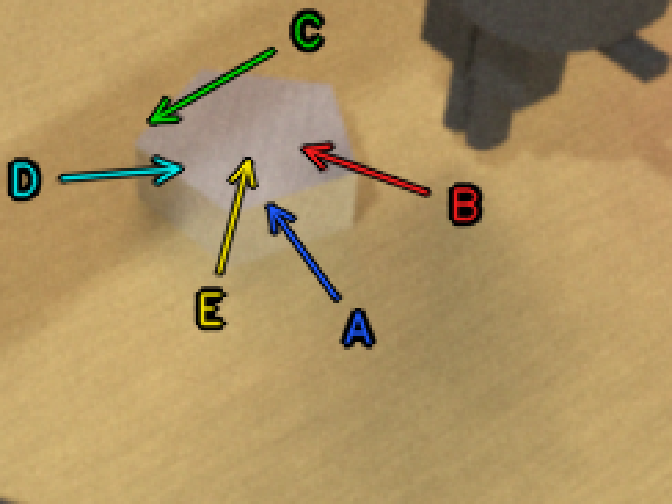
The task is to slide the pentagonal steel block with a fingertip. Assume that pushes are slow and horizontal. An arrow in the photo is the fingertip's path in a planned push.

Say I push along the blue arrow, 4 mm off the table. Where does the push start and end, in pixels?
From [336, 298] to [270, 207]

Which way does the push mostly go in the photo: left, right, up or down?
up

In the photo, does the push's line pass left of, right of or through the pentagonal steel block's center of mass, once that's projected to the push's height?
Through it

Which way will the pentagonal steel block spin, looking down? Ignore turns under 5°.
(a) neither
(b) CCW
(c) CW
a
